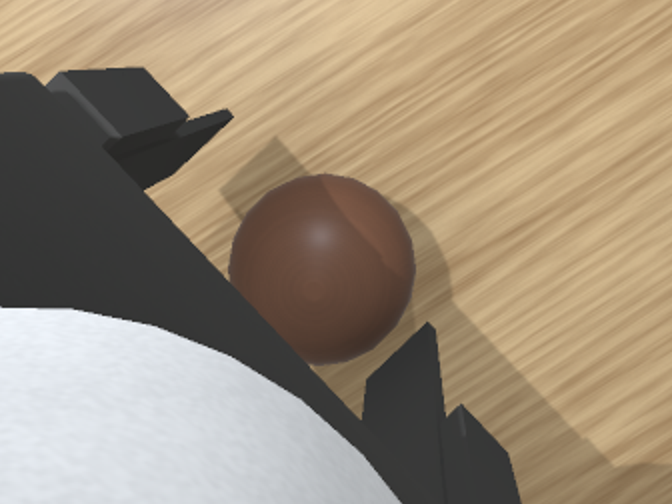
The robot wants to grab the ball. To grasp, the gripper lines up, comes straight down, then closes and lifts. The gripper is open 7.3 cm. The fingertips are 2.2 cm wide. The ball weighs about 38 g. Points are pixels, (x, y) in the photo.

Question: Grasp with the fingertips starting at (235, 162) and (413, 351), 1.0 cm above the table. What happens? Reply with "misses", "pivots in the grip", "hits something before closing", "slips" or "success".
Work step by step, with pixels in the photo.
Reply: Way in: clear.
The fingers overlap it by 4.0 cm from their tips.
Width at the pads: 4.8 cm
Once gripped, the pads press on it head-on.
Weight: about 38 g
Center of mass: (322, 267), 0.1 cm horizontally from the middle of where it's gripped
The pads can hold that.
Answer: success
